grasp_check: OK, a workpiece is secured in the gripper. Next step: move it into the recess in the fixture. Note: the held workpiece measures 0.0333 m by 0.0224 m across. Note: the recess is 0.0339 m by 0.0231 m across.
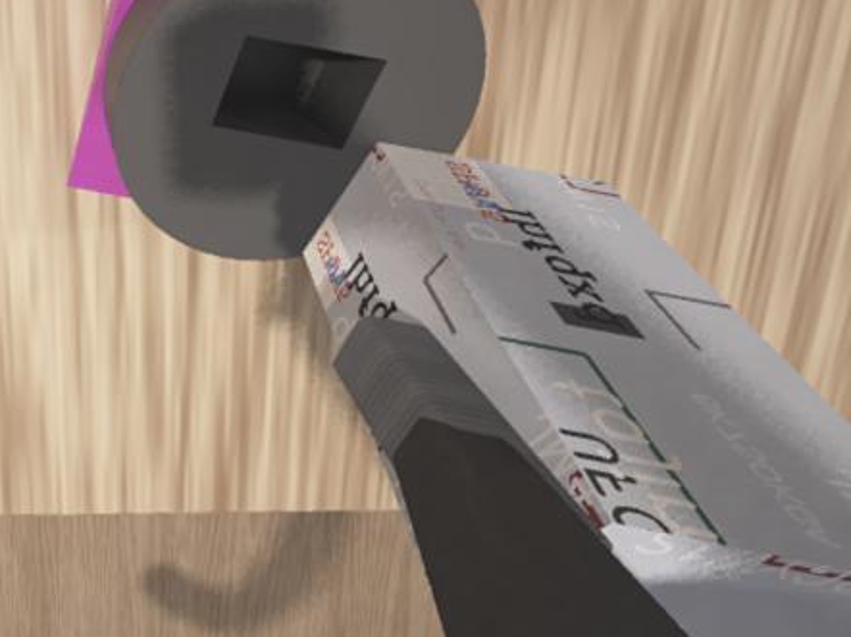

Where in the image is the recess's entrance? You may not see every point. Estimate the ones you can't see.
(295, 94)

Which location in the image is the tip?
(443, 220)

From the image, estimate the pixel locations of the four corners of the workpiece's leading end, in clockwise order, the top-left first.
(377, 142), (607, 183), (500, 289), (303, 252)

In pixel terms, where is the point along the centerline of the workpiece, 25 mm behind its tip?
(518, 336)

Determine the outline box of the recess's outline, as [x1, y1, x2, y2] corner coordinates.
[211, 35, 387, 149]

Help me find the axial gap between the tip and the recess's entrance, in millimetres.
71.4

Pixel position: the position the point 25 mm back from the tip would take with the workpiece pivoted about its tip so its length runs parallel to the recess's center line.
(544, 307)

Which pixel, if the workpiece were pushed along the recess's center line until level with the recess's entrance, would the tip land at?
(295, 94)

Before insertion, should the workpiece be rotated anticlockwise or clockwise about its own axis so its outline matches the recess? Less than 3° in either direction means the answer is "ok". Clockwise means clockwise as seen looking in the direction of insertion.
ok

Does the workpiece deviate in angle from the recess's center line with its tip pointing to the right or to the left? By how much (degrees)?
1.5° right

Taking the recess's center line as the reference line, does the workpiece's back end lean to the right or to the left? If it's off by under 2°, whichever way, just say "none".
none

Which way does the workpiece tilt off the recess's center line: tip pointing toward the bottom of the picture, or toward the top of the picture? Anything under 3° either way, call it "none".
Up

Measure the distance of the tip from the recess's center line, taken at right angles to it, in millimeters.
0.0
